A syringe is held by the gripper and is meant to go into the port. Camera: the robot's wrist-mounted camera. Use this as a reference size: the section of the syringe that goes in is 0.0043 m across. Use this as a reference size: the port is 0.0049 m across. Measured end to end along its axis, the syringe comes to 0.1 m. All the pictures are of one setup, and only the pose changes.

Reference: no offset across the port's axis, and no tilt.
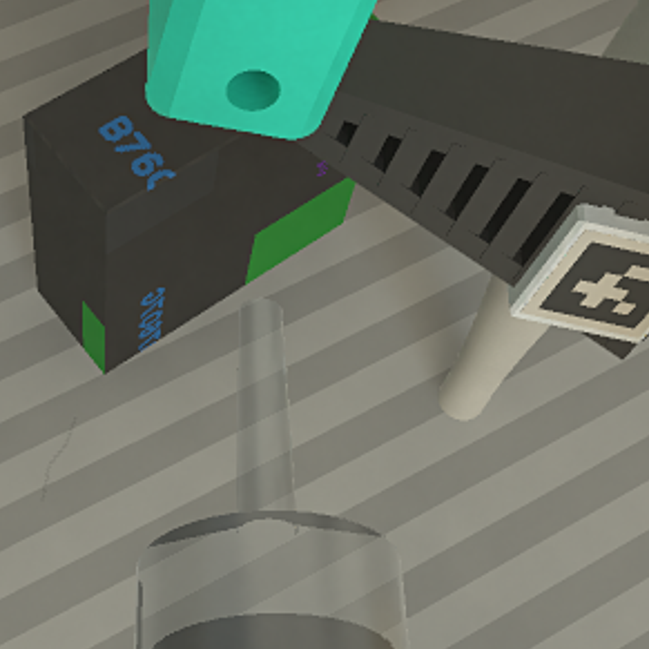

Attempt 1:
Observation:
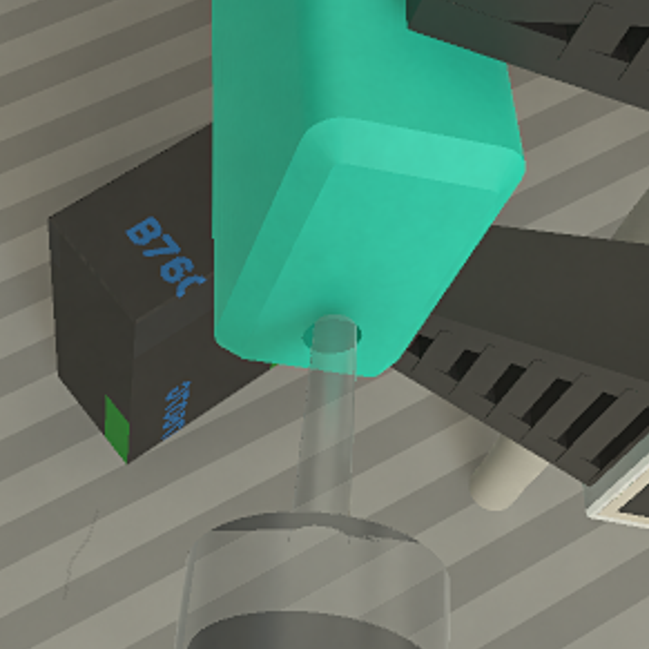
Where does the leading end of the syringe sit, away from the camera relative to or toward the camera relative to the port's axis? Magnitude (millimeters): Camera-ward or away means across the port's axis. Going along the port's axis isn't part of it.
toward, 3.1 mm
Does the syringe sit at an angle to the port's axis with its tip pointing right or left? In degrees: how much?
right, 7 deg
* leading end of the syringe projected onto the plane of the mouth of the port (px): [334, 314]

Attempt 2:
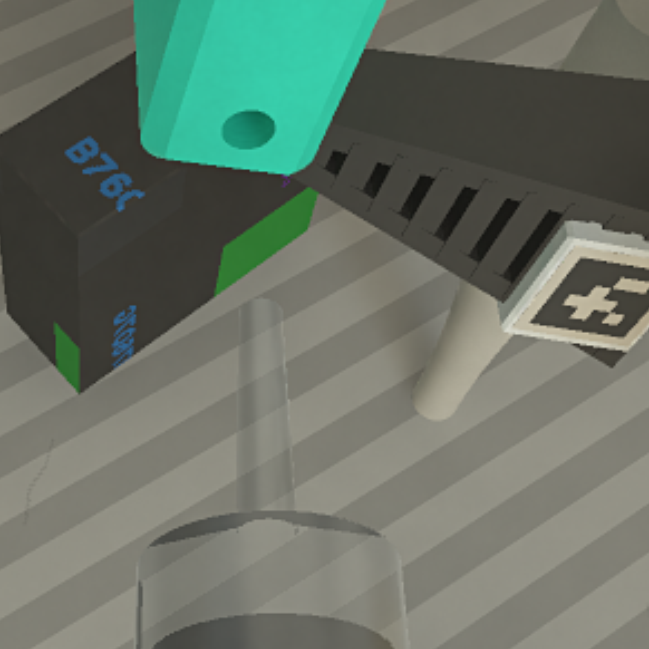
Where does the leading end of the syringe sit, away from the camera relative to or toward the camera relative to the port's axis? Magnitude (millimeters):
toward, 2.3 mm
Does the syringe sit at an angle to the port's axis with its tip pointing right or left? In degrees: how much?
right, 4 deg
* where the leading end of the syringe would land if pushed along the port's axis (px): [238, 112]

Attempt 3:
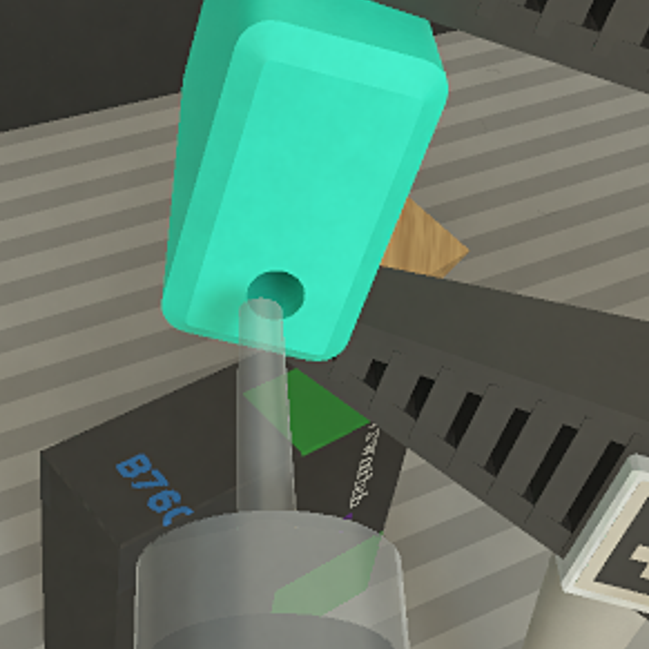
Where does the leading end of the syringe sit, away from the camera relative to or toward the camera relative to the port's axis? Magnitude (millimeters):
toward, 2.3 mm
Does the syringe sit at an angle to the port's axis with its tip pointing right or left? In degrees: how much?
0 deg
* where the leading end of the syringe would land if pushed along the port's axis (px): [259, 272]

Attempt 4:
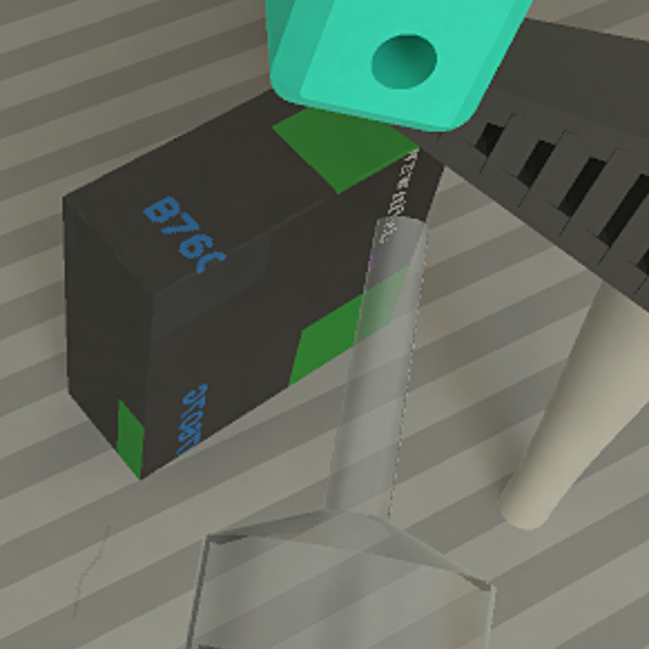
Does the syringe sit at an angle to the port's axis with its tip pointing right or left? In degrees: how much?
right, 17 deg
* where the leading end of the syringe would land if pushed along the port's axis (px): [378, 66]
